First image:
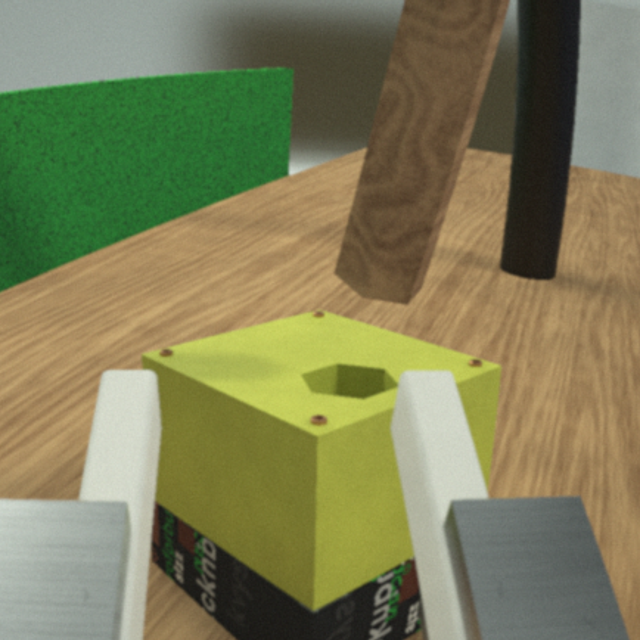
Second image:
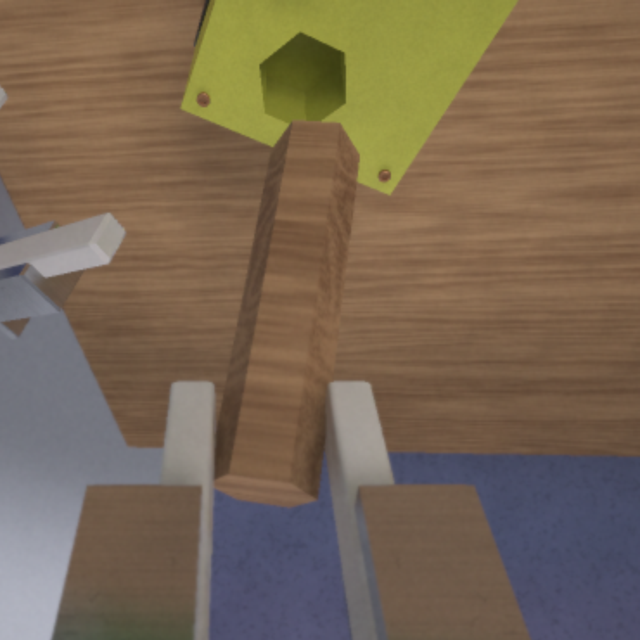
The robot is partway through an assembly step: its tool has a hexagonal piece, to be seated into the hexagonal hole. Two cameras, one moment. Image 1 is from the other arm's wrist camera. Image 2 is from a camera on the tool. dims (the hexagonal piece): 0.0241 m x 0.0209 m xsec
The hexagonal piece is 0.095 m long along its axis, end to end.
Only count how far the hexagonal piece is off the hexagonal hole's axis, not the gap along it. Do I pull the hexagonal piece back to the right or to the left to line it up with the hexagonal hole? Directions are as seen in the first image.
left
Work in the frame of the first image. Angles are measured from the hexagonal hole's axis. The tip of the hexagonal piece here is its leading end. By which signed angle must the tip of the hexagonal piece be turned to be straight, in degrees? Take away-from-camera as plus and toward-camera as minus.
-13°
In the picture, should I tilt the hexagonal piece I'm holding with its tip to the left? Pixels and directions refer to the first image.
No
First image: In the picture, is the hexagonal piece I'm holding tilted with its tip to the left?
Yes
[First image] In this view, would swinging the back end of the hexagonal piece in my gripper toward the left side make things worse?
No
